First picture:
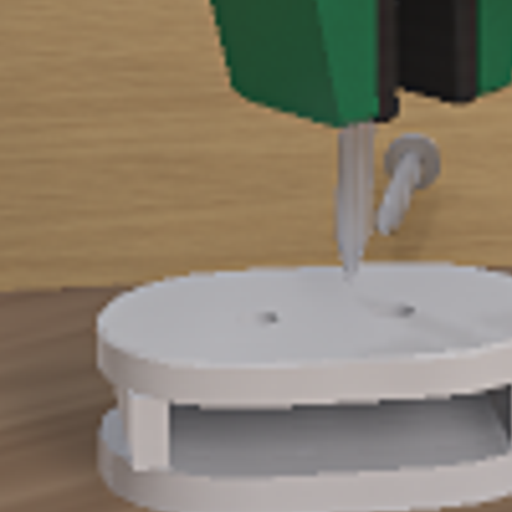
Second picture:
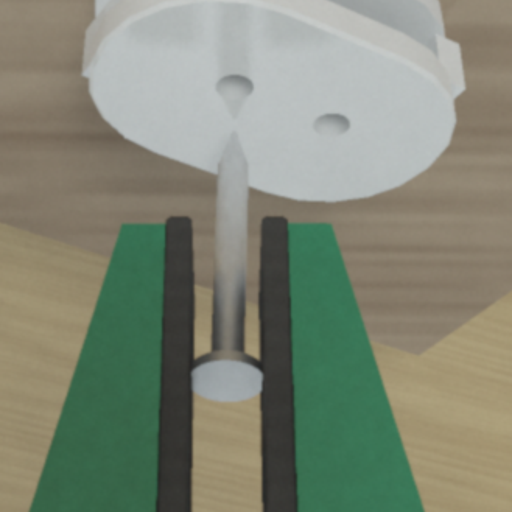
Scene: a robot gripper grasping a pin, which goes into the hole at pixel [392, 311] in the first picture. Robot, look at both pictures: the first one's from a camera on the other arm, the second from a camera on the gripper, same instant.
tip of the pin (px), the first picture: (349, 282)
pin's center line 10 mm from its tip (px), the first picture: (355, 169)
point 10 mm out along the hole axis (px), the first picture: (391, 195)
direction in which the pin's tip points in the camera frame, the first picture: [-0.08, 0.94, 0.34]
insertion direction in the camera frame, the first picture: [-0.02, 0.95, 0.31]
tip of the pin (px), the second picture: (234, 132)
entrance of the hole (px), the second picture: (234, 87)
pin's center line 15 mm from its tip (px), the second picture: (230, 253)
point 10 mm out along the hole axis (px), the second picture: (234, 170)
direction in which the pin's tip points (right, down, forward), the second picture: [0.02, -0.72, 0.69]
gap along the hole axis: 1.1 mm
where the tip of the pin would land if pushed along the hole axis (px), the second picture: (234, 123)
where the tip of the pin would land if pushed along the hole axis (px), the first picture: (349, 294)
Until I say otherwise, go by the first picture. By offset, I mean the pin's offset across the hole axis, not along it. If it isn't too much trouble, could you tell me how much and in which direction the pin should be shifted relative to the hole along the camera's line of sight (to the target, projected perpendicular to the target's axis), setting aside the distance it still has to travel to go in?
4.5 mm toward the camera
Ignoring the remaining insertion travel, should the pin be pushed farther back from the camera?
No.
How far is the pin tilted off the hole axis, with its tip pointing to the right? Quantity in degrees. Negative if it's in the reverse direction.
-3
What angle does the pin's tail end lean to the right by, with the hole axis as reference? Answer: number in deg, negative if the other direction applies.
3
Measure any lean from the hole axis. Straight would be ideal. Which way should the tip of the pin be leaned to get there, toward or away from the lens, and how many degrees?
Toward the lens, 2°
